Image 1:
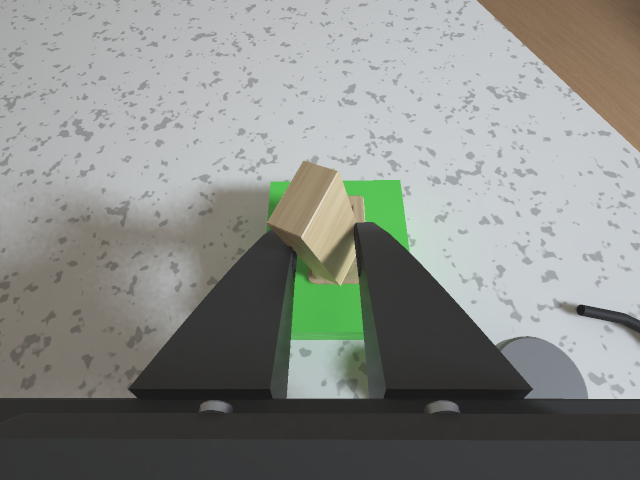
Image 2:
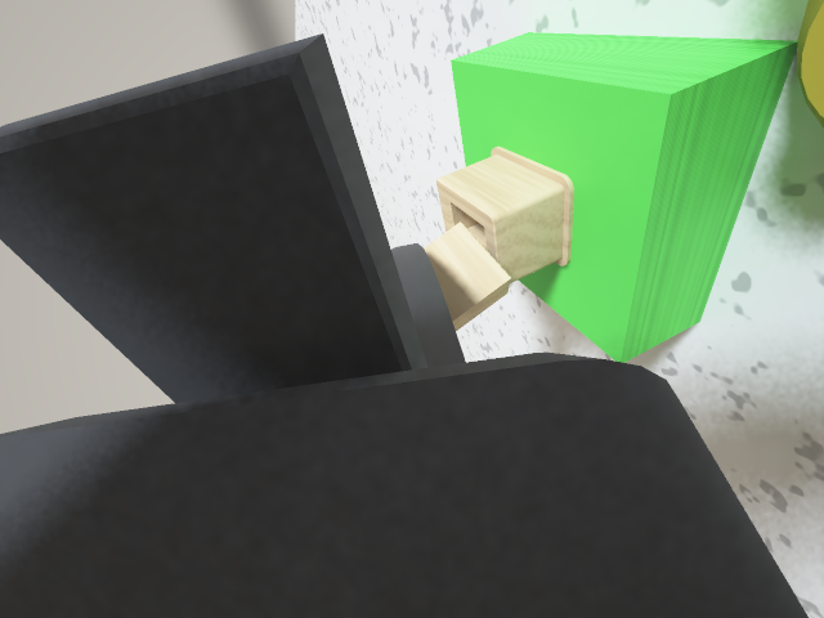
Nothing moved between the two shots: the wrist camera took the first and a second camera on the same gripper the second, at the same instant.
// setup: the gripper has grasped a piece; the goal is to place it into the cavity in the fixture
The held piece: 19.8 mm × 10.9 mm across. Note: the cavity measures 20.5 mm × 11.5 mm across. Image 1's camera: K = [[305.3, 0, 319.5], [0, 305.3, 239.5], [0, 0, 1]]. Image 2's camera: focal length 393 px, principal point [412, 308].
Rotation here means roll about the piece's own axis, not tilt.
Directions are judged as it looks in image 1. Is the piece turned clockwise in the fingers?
yes
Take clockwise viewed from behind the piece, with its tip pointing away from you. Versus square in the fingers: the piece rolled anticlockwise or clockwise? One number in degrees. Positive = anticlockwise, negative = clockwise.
-28
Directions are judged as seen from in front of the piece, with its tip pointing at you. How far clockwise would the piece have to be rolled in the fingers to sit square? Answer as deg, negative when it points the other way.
28
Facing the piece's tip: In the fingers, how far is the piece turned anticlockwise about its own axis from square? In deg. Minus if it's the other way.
28
